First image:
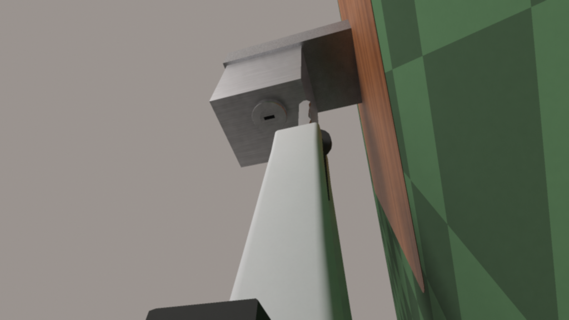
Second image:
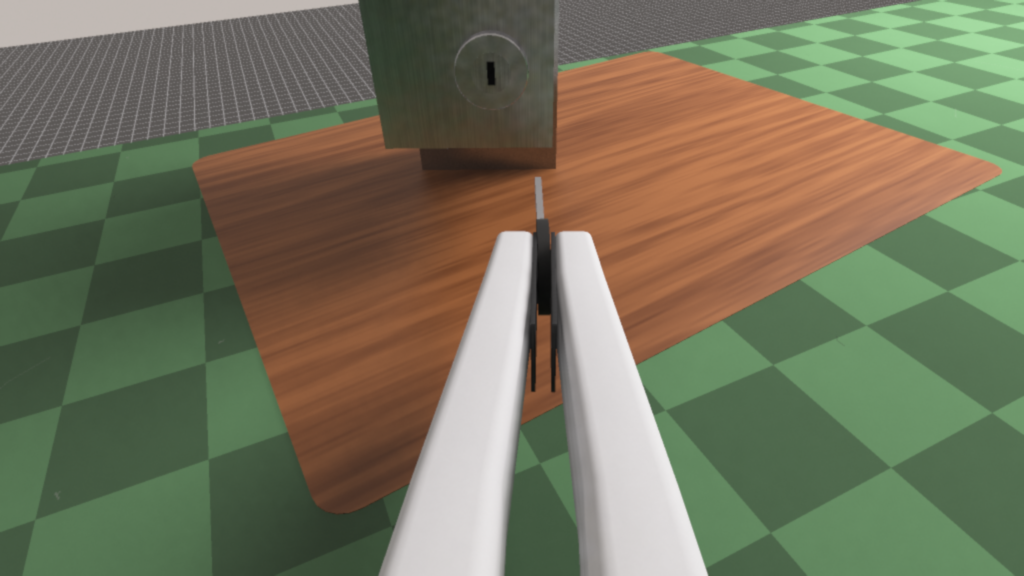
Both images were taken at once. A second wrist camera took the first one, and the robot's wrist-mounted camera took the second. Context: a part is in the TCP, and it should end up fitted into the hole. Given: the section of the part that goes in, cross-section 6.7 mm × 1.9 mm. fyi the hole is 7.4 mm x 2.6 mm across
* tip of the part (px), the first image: (305, 102)
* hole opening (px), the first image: (269, 117)
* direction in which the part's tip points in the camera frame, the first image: [0.06, -0.59, 0.80]
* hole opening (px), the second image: (491, 73)
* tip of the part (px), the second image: (537, 182)
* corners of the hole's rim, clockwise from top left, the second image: (486, 61), (494, 61), (495, 85), (487, 85)
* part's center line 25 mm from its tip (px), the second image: (540, 223)
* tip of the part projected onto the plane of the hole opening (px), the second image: (538, 156)
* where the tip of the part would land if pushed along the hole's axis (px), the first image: (305, 87)
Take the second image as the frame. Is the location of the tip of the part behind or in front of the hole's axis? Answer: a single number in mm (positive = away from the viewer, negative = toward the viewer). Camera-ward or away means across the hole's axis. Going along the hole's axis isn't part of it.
26.0
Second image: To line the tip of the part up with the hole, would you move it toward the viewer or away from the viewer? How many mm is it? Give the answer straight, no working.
toward, 26.0 mm
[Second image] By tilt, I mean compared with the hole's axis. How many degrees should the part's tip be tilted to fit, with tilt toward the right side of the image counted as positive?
2°
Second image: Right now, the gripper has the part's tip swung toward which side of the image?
Left
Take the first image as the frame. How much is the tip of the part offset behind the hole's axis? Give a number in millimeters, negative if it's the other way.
-23.7
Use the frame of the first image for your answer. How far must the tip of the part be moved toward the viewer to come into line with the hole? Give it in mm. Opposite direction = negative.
-23.7
